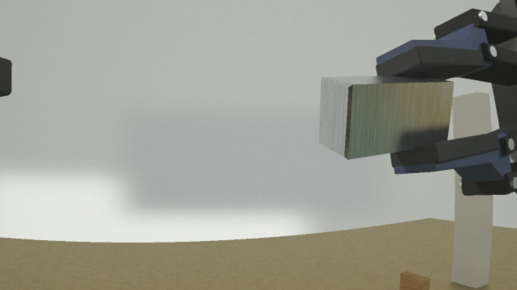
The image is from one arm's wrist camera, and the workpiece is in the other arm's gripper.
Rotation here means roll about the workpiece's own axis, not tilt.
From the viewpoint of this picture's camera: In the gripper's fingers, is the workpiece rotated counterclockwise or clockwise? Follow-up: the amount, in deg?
22 degrees clockwise
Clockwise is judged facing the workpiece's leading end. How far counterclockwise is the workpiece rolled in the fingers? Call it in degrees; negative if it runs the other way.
-22
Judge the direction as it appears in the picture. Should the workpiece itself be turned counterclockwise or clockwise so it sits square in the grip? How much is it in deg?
22 degrees counterclockwise
